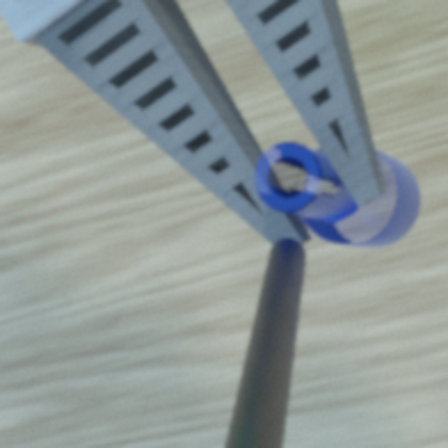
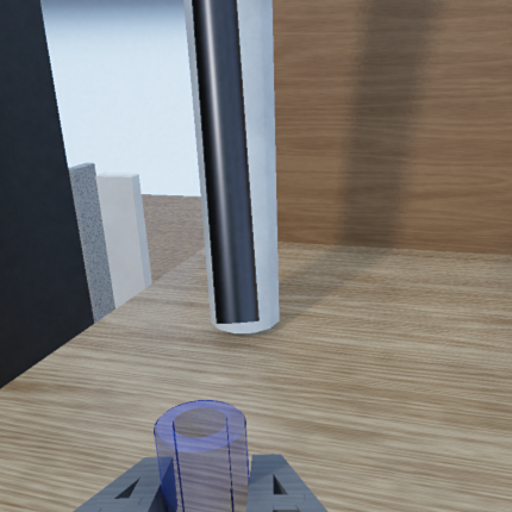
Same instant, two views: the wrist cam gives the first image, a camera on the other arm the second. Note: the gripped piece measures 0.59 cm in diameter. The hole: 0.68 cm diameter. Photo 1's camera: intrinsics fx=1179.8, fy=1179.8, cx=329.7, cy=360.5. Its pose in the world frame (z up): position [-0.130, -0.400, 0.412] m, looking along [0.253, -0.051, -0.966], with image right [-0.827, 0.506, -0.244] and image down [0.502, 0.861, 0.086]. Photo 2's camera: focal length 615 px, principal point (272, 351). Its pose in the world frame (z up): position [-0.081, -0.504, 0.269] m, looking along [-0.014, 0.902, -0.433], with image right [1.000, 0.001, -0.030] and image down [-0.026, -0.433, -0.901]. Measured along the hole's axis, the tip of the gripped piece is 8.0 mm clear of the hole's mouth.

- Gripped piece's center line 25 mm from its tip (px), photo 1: (278, 307)
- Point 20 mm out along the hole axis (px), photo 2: (184, 267)
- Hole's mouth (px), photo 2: (199, 422)
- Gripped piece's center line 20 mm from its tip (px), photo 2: (226, 171)
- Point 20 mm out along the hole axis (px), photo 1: (247, 166)
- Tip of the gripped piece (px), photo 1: (287, 255)

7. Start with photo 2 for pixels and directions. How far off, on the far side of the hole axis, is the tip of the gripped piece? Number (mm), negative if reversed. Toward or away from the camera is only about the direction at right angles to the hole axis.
+11.5

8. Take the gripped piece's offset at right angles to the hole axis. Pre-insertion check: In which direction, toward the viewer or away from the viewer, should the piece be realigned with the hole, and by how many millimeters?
Toward the viewer, 11.5 mm
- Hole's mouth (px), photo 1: (287, 177)
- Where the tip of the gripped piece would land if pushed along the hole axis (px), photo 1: (301, 256)
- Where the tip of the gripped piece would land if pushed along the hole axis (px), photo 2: (241, 374)

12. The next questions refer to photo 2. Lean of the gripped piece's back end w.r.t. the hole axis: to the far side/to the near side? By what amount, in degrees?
Far side, 21 deg
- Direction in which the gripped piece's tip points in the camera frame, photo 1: [0.02, -0.36, 0.93]
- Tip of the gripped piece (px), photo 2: (237, 322)
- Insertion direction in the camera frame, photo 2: [0.03, 0.90, 0.44]

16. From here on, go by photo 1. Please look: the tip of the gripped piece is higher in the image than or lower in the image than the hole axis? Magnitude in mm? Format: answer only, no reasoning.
Lower, 12.1 mm

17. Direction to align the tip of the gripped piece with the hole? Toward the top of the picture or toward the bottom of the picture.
Up

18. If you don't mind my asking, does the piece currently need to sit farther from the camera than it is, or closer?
farther
